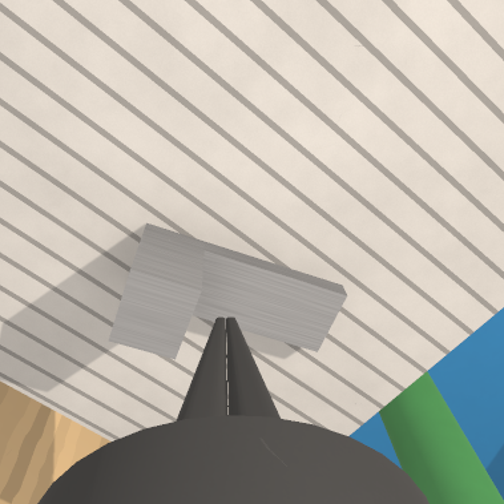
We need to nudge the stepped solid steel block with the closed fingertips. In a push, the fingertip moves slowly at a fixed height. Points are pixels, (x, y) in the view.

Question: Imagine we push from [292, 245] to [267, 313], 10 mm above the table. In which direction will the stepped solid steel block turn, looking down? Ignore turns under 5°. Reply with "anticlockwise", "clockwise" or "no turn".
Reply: clockwise

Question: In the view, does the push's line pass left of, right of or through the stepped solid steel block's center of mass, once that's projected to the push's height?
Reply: Right of it

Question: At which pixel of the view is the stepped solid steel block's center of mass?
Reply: [198, 291]

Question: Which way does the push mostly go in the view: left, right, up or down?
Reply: down
